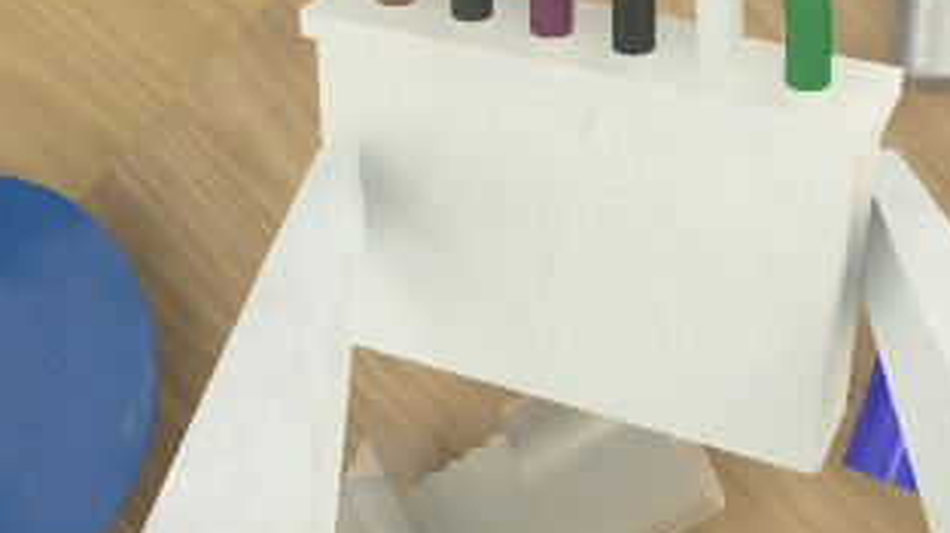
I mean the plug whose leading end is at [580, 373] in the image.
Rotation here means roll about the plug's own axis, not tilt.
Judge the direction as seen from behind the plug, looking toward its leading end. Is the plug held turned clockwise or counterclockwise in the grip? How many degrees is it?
Clockwise, 25°
